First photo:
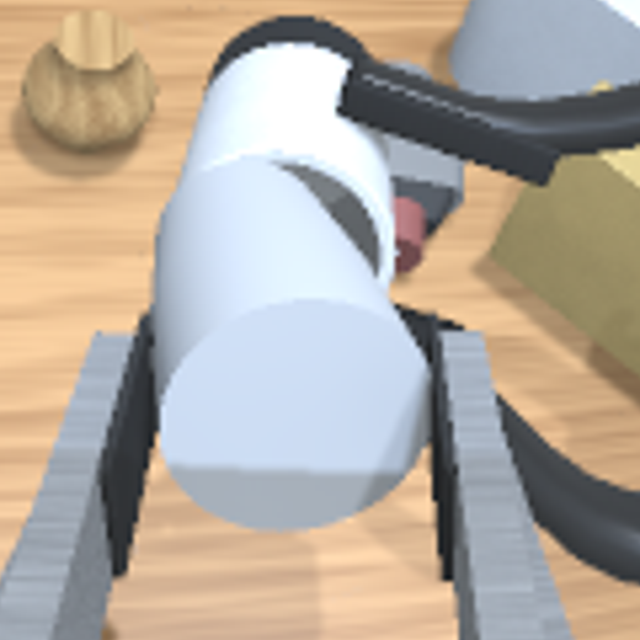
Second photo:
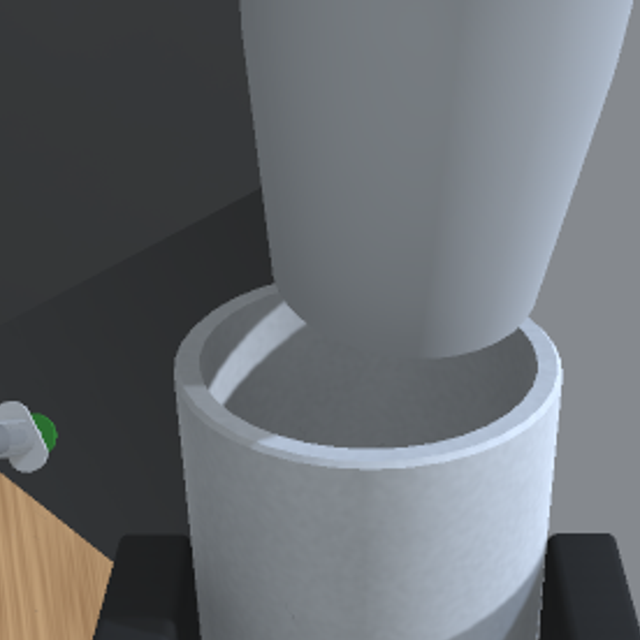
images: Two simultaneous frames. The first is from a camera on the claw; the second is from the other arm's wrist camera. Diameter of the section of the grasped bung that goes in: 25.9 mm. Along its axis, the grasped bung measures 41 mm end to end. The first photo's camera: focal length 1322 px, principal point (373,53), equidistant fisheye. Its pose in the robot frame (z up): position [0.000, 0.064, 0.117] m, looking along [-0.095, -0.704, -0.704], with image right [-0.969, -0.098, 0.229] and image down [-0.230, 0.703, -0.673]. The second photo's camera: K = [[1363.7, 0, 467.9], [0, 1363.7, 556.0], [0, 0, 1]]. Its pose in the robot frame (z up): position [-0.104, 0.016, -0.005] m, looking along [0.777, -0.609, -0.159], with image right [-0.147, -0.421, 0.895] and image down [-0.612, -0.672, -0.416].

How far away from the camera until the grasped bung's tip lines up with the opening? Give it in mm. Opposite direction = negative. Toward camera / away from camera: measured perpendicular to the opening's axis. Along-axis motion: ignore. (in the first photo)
3.9
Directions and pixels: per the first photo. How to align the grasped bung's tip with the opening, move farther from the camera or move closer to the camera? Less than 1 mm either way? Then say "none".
farther
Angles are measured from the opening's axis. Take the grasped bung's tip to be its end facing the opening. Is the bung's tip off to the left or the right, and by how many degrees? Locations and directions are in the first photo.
The left, 12°
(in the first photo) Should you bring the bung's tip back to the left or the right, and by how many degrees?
The right, 12°
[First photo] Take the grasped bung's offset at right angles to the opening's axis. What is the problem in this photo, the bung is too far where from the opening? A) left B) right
A
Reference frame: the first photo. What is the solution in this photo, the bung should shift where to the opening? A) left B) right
B
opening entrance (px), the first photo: (278,255)
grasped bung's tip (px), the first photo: (240,238)
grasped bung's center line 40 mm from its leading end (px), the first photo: (297,414)
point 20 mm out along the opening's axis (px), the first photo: (271,333)
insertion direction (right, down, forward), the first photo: [-0.02, -0.31, 0.95]
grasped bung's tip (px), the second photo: (406,270)
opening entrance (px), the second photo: (370,356)
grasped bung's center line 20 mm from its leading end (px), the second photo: (430,35)
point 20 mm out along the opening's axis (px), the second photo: (369,102)
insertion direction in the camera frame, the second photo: [-0.04, 0.79, 0.61]
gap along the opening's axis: 4.6 mm
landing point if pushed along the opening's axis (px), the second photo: (405,321)
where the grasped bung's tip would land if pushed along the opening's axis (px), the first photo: (243,223)
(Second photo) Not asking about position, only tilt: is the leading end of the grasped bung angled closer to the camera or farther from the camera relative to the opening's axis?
farther
